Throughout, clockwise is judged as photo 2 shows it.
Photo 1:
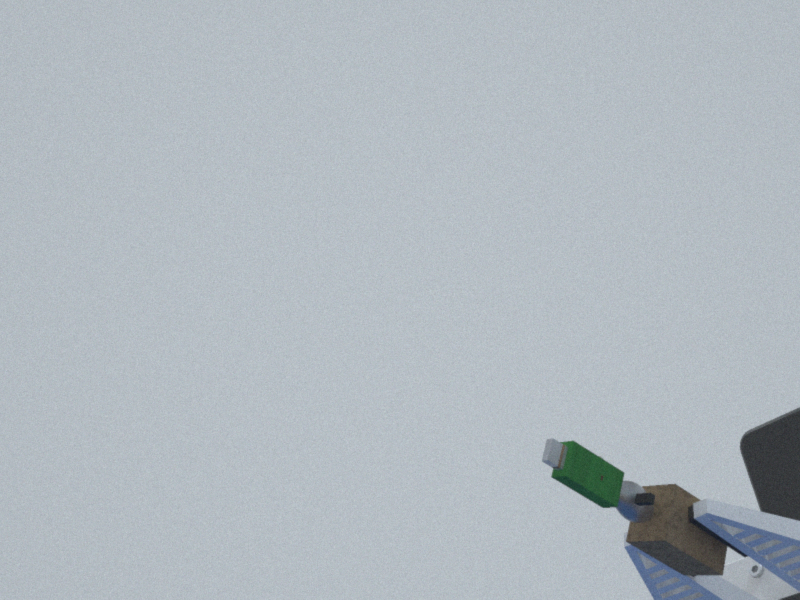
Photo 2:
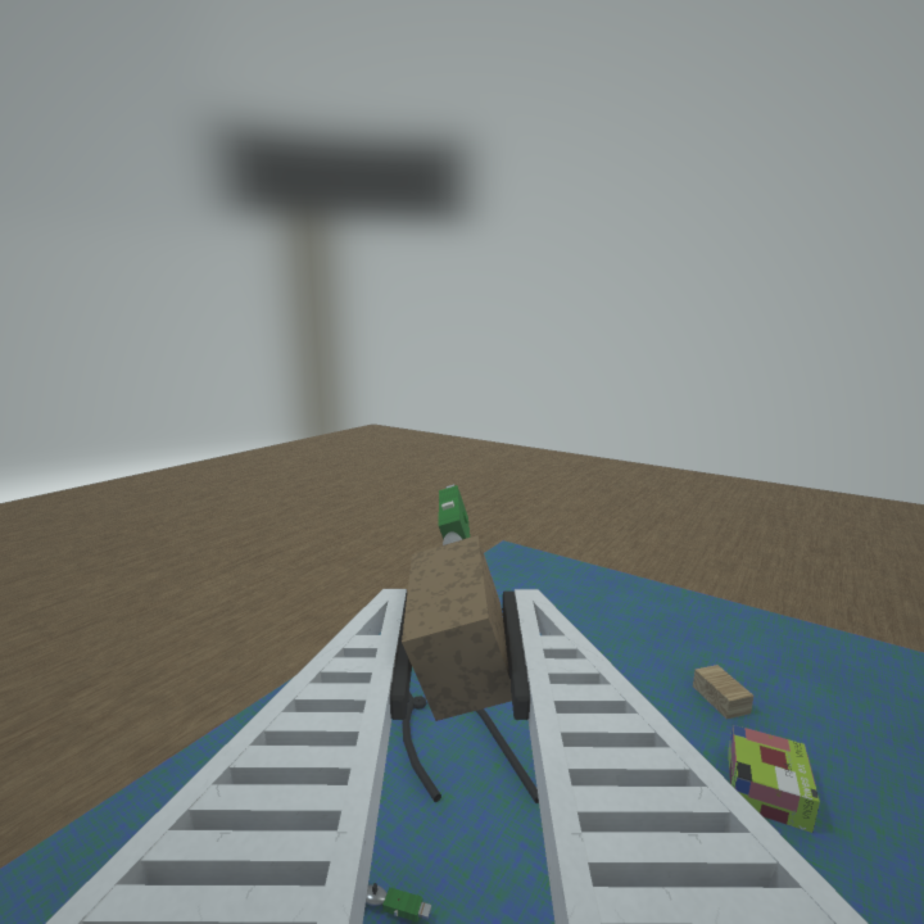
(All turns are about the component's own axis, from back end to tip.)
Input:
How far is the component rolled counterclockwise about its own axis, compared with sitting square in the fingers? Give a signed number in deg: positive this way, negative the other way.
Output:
17
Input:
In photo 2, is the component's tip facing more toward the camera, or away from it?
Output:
Away
